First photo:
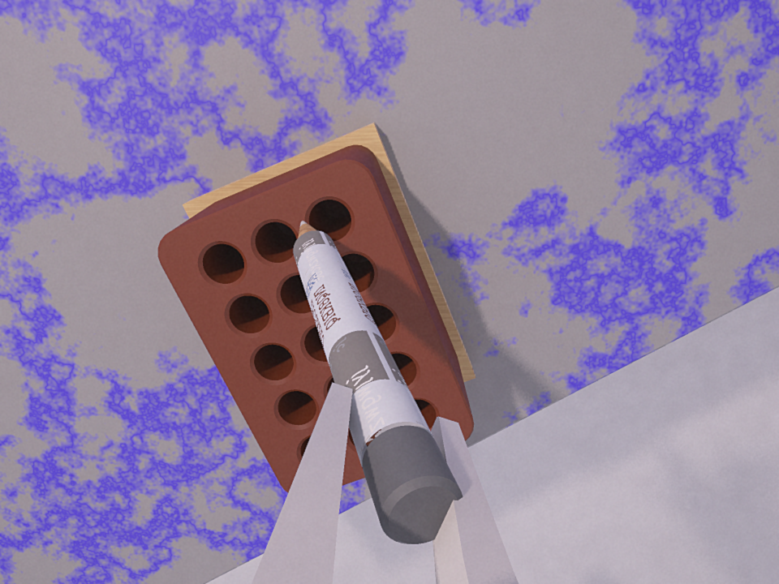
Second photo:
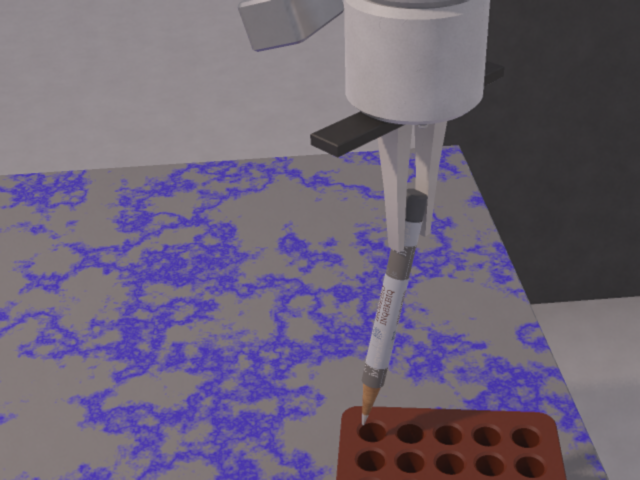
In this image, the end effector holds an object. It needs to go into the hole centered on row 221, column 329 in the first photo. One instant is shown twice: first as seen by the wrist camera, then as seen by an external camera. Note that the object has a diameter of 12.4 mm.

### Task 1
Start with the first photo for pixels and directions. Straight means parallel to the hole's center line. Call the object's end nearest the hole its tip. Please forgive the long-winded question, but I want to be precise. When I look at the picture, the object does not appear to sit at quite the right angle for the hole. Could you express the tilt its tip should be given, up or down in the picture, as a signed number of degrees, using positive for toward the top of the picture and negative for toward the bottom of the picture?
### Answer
-6°
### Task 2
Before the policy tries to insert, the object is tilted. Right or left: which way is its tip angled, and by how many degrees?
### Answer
Left, 14 degrees
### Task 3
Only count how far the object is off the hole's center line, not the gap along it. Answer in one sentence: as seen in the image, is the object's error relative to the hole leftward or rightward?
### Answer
Its error is leftward.
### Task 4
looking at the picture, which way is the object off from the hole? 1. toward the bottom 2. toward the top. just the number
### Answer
2
